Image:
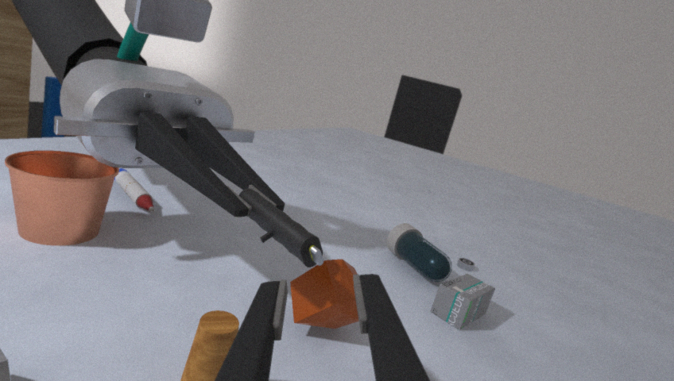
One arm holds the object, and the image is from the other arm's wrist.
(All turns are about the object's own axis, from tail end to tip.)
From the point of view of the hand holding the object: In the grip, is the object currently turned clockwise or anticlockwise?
Clockwise
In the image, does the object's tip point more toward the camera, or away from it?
Toward
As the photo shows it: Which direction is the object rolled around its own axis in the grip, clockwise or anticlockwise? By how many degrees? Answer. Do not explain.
31 deg anticlockwise
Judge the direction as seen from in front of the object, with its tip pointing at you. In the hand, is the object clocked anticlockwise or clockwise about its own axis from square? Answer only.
Anticlockwise
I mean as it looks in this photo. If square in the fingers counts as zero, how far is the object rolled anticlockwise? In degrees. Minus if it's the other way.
31
